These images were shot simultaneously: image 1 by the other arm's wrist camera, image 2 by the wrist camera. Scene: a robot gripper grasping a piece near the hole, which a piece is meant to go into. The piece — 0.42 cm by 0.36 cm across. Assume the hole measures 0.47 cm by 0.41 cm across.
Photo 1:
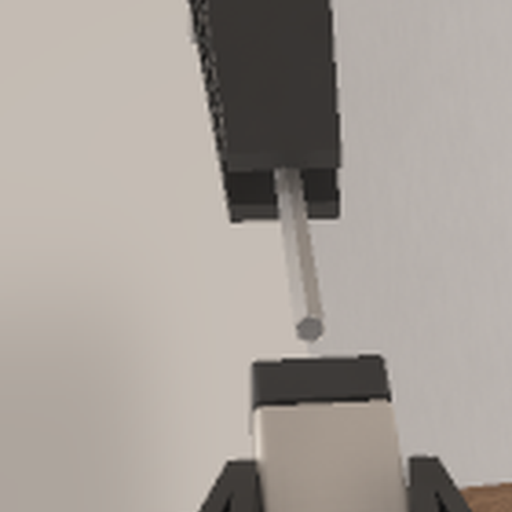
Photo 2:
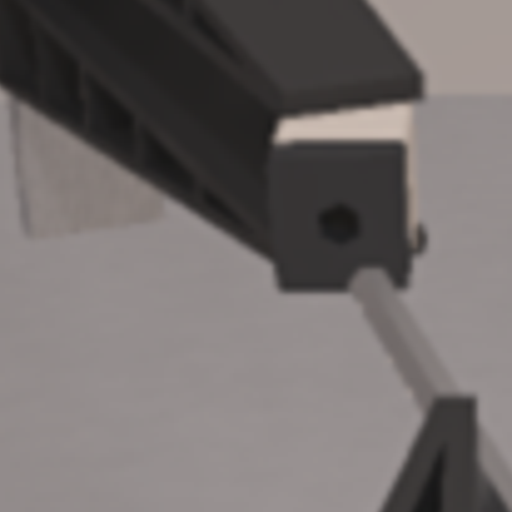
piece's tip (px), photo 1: (310, 329)
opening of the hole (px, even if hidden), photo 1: (317, 403)
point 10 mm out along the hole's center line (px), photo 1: (309, 342)
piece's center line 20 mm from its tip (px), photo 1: (299, 258)
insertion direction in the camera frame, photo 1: [0.11, 0.77, -0.63]
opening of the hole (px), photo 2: (339, 225)
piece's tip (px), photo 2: (369, 285)
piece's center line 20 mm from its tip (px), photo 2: (417, 363)
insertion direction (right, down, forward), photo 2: [-0.03, -0.43, 0.90]
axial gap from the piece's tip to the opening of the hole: 16.3 mm
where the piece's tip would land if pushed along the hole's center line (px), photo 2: (377, 231)
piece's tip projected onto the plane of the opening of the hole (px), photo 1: (323, 428)
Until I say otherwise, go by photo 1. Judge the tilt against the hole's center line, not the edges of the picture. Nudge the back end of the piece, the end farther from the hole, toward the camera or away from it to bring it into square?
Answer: Toward the camera
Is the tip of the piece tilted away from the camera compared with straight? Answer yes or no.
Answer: no
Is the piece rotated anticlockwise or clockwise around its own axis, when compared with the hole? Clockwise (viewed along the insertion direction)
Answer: anticlockwise
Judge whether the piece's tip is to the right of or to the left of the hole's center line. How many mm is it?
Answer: 0.3 mm right
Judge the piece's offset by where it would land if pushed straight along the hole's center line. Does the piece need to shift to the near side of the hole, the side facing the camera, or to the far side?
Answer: near
